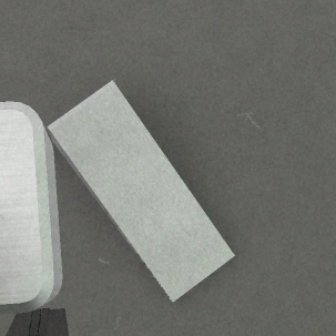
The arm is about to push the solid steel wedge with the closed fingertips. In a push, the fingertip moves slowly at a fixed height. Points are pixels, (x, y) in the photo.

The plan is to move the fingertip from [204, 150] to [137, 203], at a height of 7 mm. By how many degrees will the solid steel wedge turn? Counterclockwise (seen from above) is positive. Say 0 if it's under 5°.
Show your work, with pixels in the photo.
In the photo, it goes mostly left.
The center of mass is at [126, 173].
The push's line passes below the center of mass.
Pushing left, below the center of mass, turns it clockwise.
Answer: -39
